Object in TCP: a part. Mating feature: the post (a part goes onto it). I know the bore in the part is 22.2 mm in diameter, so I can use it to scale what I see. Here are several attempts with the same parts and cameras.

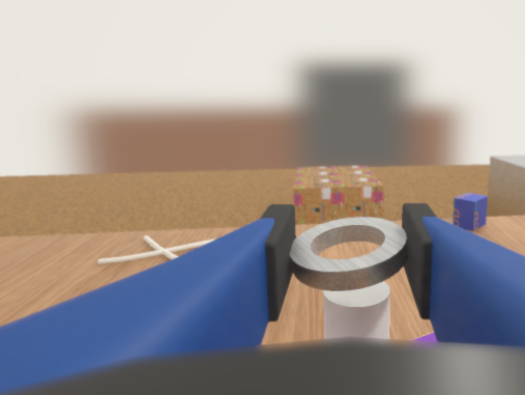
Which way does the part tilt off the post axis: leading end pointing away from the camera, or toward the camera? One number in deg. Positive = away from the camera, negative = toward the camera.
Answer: 4.8
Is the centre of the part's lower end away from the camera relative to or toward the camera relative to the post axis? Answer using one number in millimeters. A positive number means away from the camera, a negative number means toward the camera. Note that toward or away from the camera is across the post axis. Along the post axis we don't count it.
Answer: -7.5

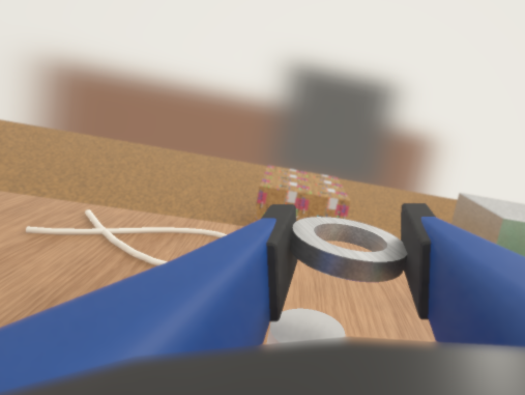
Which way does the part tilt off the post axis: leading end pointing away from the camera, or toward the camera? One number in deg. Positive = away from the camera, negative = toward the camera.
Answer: -0.4
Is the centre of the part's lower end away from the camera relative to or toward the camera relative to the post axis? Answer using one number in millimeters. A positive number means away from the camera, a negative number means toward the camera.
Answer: 7.5

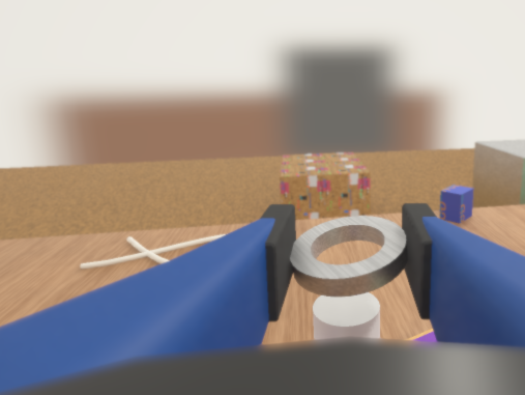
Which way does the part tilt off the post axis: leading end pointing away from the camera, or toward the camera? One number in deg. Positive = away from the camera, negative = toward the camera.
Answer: 6.5
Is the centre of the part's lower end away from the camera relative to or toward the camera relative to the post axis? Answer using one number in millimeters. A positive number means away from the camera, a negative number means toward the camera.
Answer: -4.9

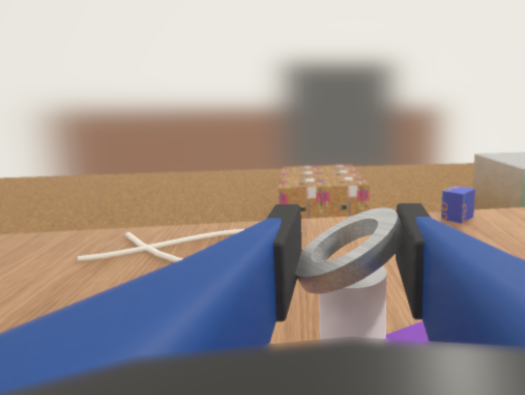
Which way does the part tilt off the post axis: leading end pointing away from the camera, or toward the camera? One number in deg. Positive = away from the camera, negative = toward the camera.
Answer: 1.5
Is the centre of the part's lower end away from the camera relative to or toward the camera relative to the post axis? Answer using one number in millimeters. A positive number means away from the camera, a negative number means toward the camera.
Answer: -5.8

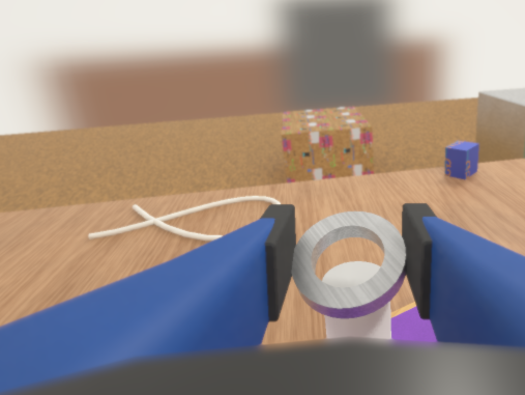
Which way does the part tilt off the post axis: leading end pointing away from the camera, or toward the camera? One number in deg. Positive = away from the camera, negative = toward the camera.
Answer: 20.9
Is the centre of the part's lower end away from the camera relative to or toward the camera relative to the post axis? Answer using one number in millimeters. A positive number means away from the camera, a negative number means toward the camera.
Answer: -1.4

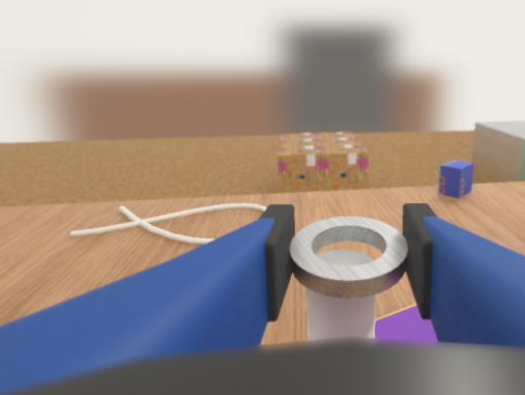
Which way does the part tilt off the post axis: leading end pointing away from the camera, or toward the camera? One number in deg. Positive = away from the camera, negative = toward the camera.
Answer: 5.3
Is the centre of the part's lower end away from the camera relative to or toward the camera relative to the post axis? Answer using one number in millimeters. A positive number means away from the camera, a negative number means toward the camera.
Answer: -0.8

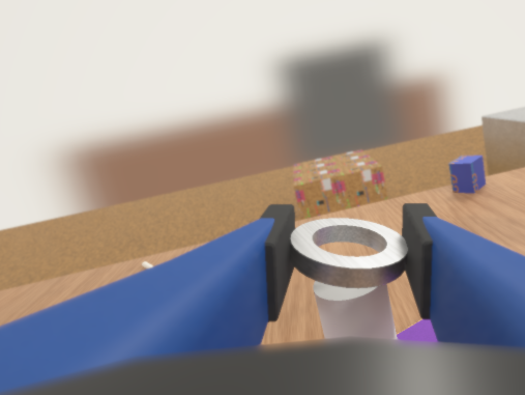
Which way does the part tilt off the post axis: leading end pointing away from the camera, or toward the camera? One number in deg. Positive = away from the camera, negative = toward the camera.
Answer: 2.5
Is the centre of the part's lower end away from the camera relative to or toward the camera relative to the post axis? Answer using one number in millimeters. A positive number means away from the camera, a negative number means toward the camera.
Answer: 1.9

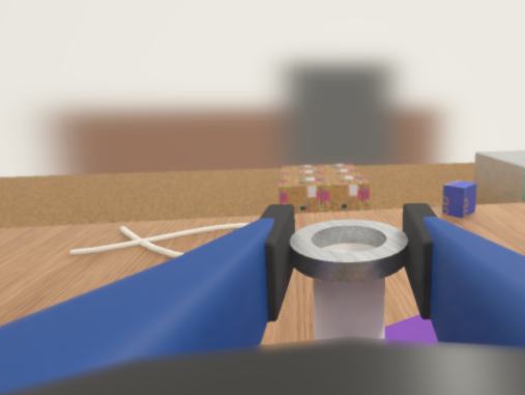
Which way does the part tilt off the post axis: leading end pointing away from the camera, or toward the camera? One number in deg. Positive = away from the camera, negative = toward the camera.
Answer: 0.0
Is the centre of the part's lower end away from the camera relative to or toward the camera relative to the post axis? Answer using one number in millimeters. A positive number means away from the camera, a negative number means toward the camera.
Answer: 0.0
